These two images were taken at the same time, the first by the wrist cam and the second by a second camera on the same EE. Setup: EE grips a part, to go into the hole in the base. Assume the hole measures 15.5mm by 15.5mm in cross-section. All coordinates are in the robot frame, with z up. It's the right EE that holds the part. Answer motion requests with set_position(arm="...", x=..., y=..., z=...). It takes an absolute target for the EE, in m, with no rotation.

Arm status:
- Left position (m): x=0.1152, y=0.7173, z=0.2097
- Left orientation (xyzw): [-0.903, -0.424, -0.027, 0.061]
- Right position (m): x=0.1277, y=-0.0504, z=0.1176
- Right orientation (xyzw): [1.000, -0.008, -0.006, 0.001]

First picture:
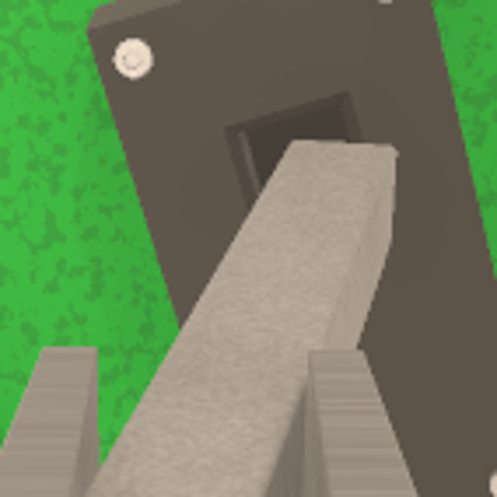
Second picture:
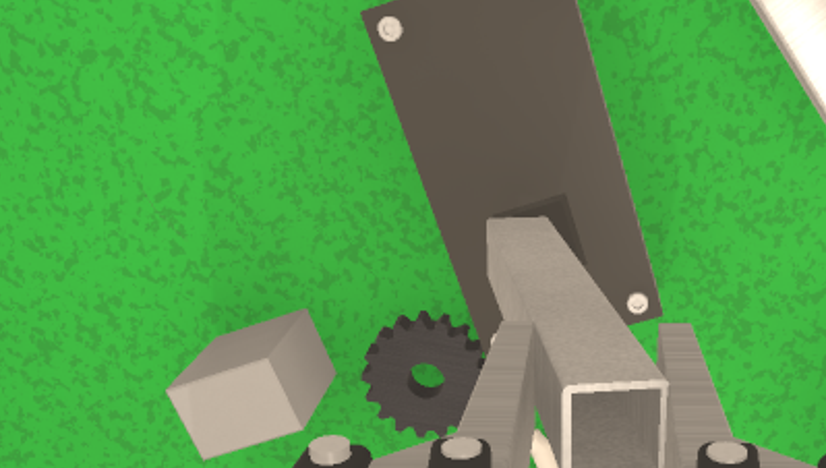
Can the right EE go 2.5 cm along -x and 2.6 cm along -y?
set_position(arm="right", x=0.1027, y=-0.0764, z=0.1176)
